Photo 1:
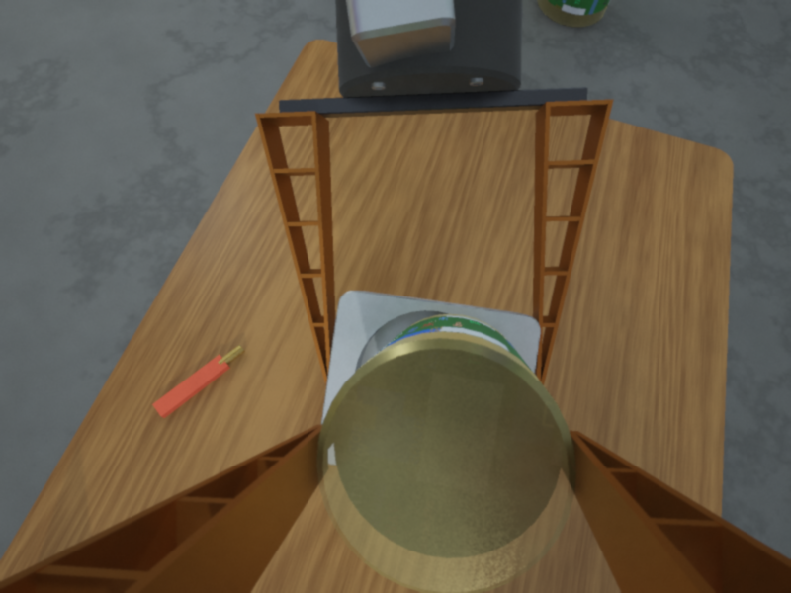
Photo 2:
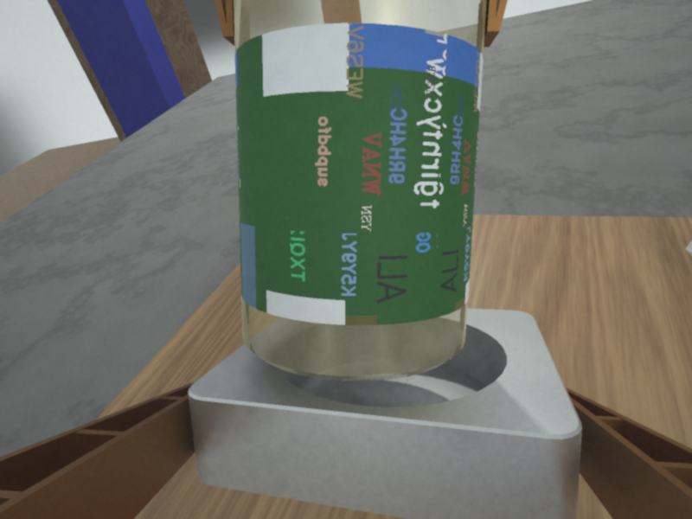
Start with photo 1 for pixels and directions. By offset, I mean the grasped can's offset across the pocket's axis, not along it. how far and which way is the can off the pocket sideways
9.4 mm right

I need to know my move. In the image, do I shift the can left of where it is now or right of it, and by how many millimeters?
Left of it, 9.4 mm

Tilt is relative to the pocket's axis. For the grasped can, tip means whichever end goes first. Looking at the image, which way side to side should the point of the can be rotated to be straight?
Left

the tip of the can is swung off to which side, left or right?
right
